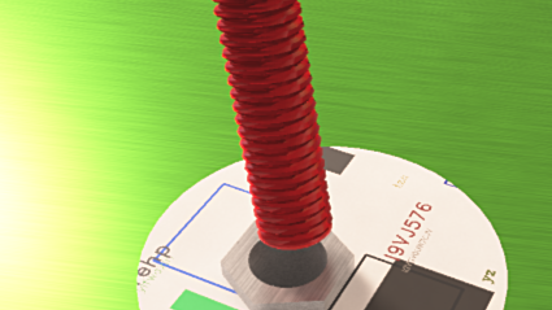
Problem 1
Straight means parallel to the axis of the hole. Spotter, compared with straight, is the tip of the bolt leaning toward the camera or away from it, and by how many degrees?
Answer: Toward the camera, 14°

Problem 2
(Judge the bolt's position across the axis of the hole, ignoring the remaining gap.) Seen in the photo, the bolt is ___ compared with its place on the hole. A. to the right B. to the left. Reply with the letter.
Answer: A

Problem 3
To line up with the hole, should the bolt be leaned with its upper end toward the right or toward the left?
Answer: Its upper end should be leaned toward the right.

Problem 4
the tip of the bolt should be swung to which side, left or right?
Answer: left

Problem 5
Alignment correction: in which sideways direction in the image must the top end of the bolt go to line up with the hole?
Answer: Right

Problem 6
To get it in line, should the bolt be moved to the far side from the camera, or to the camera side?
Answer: To the camera side, 3 mm.

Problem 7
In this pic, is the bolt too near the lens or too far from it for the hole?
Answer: Too far

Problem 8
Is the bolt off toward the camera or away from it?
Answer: away
